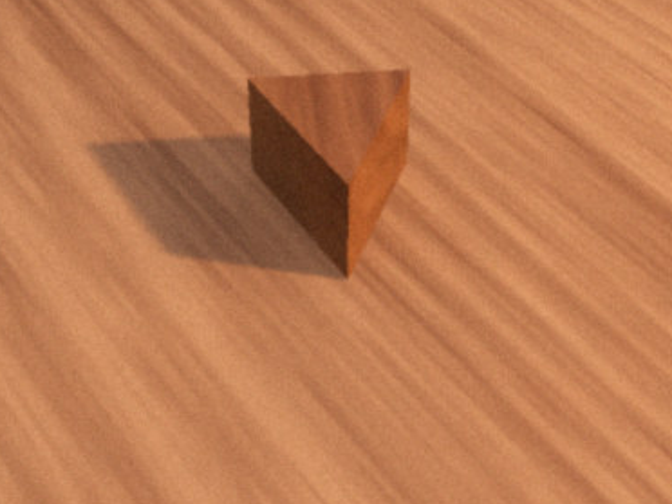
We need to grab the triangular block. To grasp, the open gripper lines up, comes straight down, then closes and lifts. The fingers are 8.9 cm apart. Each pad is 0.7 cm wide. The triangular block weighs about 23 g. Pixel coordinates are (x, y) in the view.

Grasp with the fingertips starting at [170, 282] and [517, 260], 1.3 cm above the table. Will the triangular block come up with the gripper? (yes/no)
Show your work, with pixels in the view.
Way in: clear.
Between the pads: nothing. They close 0.7 cm to the side of it.
Answer: no
